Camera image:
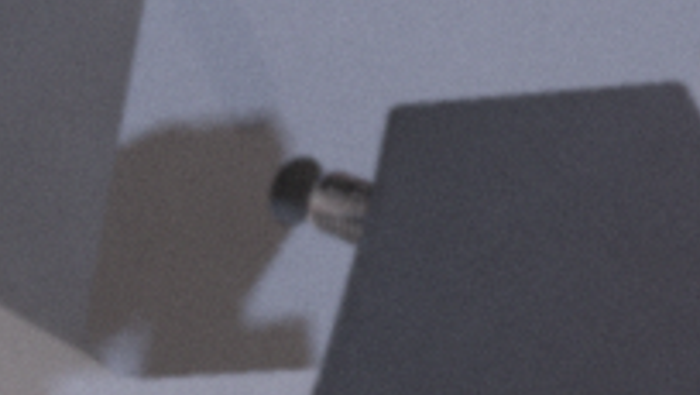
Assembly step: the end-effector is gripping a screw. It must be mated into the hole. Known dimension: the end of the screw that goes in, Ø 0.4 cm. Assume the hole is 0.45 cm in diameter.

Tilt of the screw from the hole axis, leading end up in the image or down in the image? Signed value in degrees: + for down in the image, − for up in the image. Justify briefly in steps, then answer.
Leading end at (330, 201)
10 mm back along its center line: (446, 246)
If it were straight, that would be at (447, 251)
The difference has a component of 3.9 px up in the image
At about 17.85 px/mm, that's 3.9 / 17.85 = 0.2 mm
Its rear end leans asin(0.2 / 10) = 1° that way, so its leading end points down in the image
Answer: 1
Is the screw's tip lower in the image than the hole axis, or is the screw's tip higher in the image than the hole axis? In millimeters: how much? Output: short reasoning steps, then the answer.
Leading end at (330, 201), hole at (297, 191)
Gap along the axis ≈ 3.5 mm
Pushed straight in, it lands at (292, 185)
Its miss has a component of 4.0 px up in the image
Scale that way ≈ 16.51 px/mm
Offset = 4.0 / 16.51 = 0.2 mm
Answer: Higher, 0.2 mm
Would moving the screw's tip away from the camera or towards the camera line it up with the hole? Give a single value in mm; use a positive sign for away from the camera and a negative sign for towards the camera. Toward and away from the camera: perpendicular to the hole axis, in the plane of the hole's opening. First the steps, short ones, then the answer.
Leading end at (330, 201), hole at (297, 191)
Gap along the axis ≈ 3.5 mm
Pushed straight in, it lands at (292, 185)
Its miss has a component of 6.9 px towards the camera
Scale that way ≈ 11.77 px/mm
Offset = 6.9 / 11.77 = 0.6 mm
Answer: 0.6
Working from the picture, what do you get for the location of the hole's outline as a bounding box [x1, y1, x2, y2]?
[269, 155, 325, 226]
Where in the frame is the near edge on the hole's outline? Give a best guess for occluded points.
(272, 180)
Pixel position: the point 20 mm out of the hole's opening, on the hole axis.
(535, 293)
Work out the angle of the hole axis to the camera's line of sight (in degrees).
45 degrees
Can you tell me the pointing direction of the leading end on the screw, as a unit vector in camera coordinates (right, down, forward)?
[-0.66, -0.22, 0.72]
